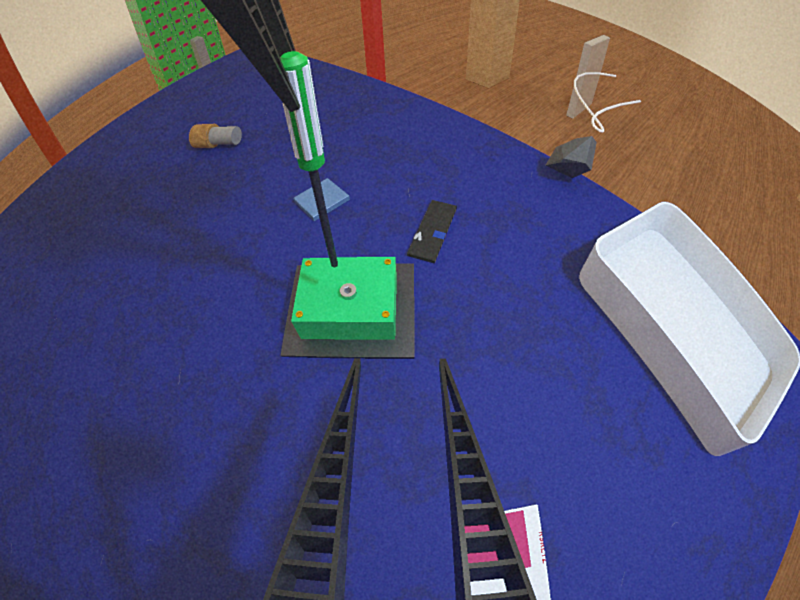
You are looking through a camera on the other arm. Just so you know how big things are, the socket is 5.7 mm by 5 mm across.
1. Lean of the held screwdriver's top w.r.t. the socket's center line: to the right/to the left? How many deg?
Right, 1 degree
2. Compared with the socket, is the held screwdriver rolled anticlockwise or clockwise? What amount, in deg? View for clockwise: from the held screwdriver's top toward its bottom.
Can't tell exactly from this view: somewhere between 28 degrees clockwise and 12 degrees anticlockwise. I'd look again from closer, or from another side.
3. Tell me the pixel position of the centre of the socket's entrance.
[347, 289]
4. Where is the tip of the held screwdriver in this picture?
[334, 265]
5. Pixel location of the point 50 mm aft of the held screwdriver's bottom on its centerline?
[322, 211]
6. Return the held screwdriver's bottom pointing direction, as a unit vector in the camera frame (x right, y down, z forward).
[0.01, 0.53, 0.85]
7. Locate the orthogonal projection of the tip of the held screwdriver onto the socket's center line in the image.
[341, 265]
